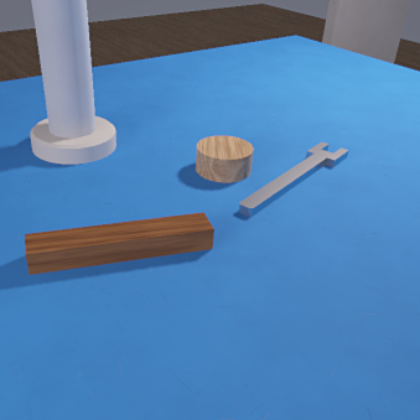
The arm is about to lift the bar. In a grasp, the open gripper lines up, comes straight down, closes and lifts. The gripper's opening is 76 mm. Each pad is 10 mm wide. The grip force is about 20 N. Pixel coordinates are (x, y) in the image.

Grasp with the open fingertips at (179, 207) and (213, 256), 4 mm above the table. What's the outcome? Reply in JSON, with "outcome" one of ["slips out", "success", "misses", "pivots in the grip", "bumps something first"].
{"outcome": "success"}
